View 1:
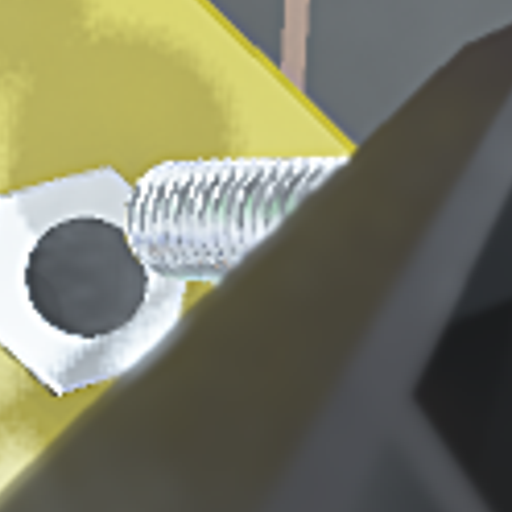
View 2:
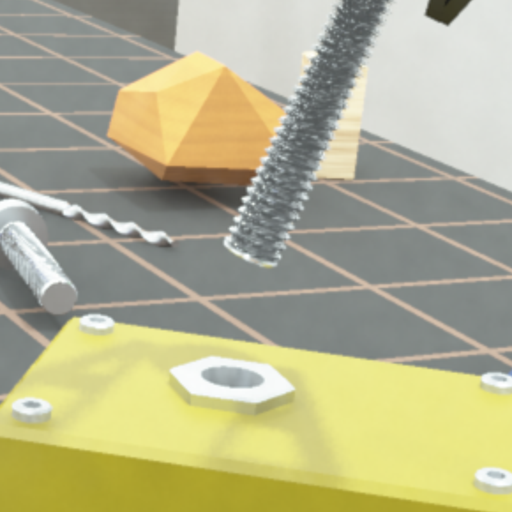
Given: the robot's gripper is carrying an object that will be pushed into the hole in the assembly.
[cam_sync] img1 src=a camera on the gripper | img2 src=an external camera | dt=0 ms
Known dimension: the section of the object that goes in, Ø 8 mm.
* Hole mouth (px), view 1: [87, 277]
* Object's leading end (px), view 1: [173, 220]
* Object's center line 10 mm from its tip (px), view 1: [257, 221]
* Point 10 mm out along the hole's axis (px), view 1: [119, 261]
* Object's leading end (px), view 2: [249, 255]
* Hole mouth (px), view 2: [232, 377]
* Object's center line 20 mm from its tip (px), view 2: [312, 117]
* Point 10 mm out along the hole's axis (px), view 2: [240, 306]
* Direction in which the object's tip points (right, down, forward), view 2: [-0.40, 0.86, 0.31]
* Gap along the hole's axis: 16.3 mm
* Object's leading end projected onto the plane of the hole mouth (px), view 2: [236, 370]
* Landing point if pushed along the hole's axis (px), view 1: [116, 249]

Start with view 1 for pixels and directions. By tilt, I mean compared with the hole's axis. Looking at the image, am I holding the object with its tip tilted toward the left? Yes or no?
Yes

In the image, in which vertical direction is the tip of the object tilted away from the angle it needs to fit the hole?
Up

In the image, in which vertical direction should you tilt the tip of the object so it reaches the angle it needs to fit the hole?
Down

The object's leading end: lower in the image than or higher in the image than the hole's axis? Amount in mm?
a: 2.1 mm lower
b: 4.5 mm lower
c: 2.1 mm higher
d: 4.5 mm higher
c

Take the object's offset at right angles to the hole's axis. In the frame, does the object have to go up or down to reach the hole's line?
It has to go down in the frame.

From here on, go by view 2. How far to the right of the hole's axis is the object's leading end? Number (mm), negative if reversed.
+0.5

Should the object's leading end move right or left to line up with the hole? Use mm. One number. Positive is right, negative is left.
-0.5
